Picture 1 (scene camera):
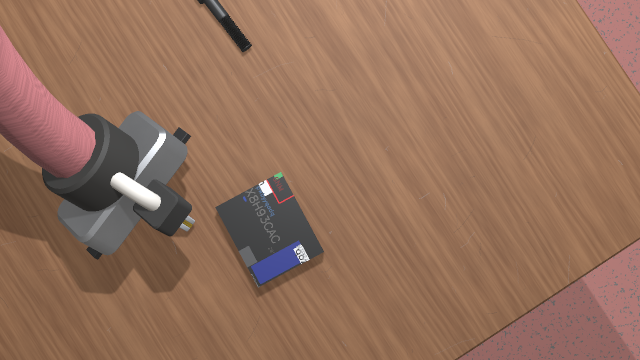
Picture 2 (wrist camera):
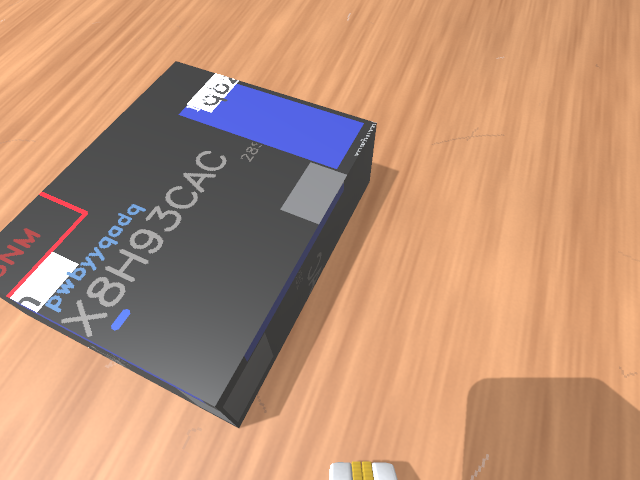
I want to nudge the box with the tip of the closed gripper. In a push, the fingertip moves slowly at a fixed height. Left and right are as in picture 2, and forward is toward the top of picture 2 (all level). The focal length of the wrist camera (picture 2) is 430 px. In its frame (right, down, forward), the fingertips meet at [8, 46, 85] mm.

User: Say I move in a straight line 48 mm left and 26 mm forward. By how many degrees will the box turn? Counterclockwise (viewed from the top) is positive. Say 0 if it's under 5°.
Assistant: -24

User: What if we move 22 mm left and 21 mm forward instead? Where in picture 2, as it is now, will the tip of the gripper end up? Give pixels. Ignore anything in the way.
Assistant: [257, 364]
